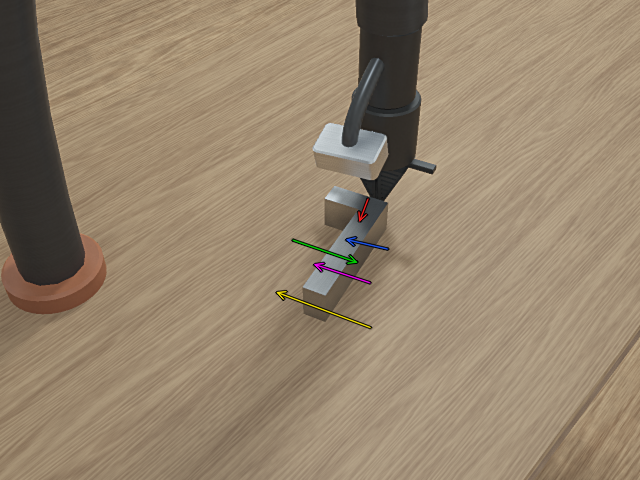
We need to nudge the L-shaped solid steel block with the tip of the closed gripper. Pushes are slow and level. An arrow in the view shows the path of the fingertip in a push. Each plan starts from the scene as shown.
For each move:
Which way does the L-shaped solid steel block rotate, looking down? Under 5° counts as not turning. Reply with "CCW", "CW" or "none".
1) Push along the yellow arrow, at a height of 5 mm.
CW
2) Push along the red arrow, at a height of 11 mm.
none
